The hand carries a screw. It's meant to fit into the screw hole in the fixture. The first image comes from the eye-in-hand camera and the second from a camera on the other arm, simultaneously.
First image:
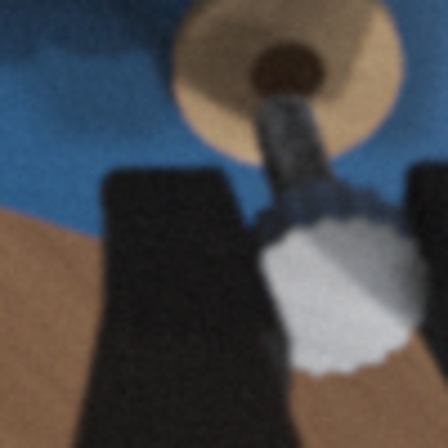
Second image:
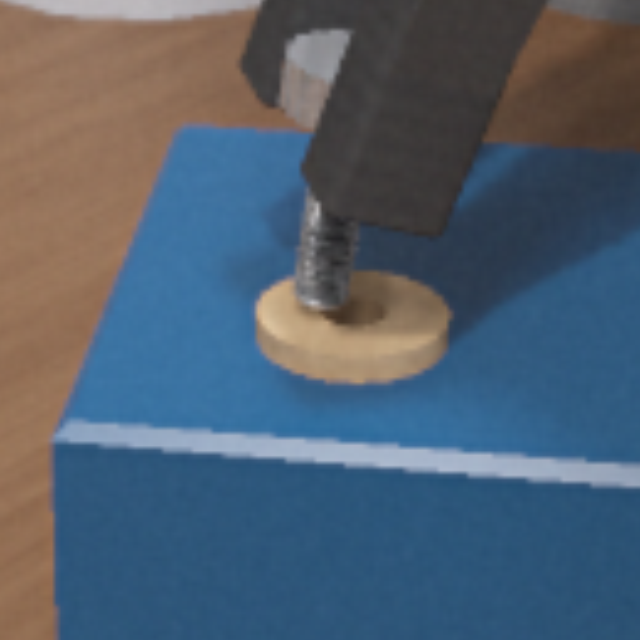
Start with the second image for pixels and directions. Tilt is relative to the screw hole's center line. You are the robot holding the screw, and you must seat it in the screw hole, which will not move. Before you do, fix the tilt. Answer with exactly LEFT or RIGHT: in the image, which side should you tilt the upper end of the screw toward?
LEFT
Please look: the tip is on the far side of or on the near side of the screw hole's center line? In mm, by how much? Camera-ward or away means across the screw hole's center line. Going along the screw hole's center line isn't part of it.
Near side, 0.8 mm
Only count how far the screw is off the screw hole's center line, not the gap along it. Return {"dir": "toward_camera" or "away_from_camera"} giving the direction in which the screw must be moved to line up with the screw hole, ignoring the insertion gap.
{"dir": "away_from_camera"}
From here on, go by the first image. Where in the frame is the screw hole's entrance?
[288, 74]
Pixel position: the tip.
[283, 121]
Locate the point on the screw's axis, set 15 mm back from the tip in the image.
[311, 213]
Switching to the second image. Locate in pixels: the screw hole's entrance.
[353, 311]
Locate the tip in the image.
[319, 295]
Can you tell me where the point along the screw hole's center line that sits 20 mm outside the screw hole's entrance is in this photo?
[360, 134]
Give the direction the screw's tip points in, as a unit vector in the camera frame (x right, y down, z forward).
[-0.10, 0.85, 0.51]
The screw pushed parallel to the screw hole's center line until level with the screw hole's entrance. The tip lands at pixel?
[319, 313]
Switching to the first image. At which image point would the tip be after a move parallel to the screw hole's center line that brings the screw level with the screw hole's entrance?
[281, 108]
